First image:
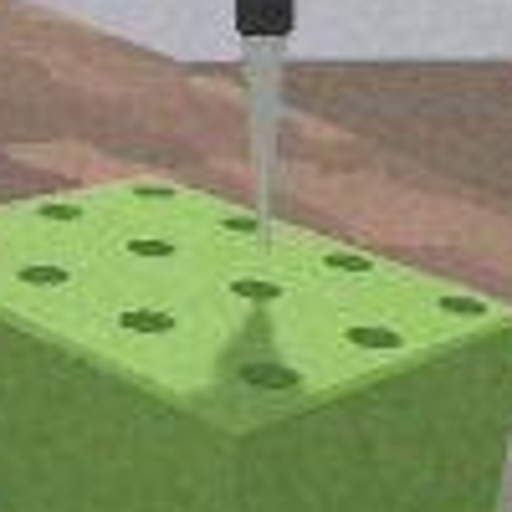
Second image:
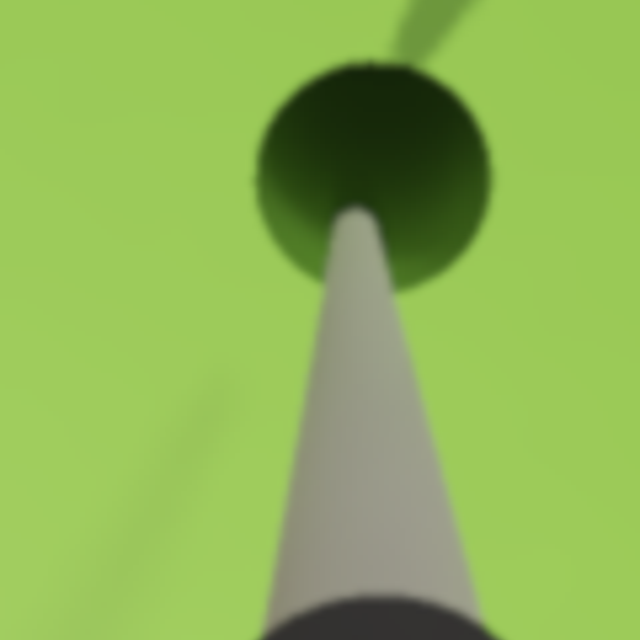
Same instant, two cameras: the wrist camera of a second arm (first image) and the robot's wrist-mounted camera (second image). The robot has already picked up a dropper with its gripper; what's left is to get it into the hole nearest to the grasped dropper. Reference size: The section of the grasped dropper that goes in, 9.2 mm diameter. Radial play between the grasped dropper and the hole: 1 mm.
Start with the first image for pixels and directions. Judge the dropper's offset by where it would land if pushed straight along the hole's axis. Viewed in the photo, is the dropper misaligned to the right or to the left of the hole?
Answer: Right

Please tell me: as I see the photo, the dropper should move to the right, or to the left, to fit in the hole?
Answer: To the left

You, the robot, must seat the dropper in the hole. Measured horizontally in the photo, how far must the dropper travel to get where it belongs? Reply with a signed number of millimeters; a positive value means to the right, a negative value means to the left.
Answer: -0.6 mm

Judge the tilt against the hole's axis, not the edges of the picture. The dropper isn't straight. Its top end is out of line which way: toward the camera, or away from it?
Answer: away

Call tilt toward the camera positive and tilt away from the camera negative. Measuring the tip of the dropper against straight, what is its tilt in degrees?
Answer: +6°

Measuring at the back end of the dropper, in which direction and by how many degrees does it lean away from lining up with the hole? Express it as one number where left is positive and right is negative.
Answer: +6°

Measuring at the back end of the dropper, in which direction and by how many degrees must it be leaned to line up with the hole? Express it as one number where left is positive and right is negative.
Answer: -6°

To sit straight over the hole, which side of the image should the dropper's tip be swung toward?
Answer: Left
